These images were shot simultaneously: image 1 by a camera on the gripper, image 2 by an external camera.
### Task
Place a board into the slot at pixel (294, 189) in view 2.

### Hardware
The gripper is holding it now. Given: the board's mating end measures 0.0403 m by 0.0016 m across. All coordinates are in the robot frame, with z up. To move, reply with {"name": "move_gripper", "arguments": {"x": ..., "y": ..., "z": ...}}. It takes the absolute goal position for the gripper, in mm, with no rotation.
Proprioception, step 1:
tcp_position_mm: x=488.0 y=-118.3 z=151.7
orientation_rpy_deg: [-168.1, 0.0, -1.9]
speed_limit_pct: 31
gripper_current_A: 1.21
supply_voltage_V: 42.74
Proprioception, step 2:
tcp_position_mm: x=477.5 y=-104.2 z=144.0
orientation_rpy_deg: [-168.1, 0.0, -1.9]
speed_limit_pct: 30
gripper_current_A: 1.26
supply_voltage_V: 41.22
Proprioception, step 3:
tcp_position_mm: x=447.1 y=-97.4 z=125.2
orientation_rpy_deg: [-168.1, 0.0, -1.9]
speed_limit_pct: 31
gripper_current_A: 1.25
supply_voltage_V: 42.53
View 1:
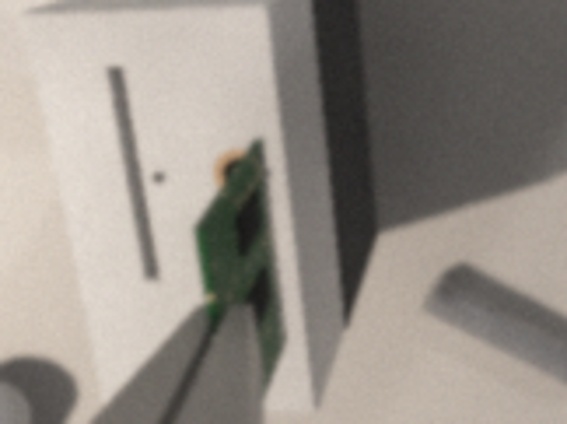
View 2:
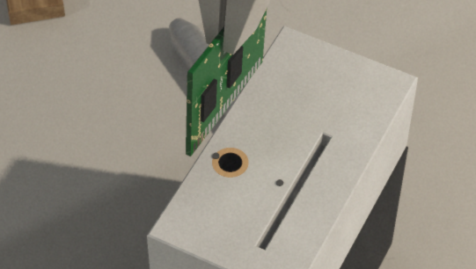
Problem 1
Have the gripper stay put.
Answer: {"name": "move_gripper", "arguments": {"x": 447.1, "y": -97.4, "z": 125.2}}
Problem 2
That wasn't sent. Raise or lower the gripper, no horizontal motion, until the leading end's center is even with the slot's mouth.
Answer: {"name": "move_gripper", "arguments": {"x": 447.1, "y": -97.4, "z": 116.2}}
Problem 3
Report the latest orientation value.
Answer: [-168.1, 0.0, -1.9]
